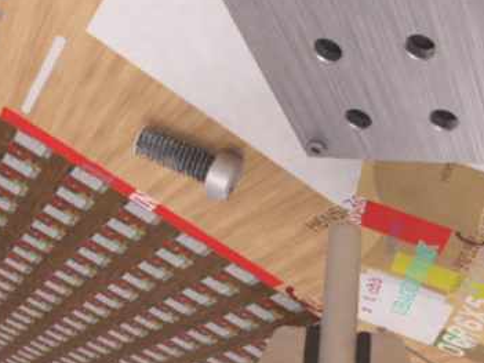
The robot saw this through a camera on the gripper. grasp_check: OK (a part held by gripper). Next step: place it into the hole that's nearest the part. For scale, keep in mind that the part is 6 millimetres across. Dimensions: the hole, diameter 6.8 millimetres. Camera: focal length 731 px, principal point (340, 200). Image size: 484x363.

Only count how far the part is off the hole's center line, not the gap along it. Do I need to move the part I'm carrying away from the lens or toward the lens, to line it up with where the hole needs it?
I need to move it away from the lens.
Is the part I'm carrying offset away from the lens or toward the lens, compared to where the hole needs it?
It's offset toward the lens.
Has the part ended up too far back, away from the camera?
No
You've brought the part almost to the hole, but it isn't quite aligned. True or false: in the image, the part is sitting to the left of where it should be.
True
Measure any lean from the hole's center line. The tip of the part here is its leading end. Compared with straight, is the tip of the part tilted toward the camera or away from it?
The tip is tilted 5° away from the camera.
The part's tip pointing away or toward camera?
away
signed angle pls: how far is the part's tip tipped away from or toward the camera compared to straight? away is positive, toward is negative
+5°
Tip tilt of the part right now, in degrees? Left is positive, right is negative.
+15°
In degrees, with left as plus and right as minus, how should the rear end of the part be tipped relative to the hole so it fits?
+15°
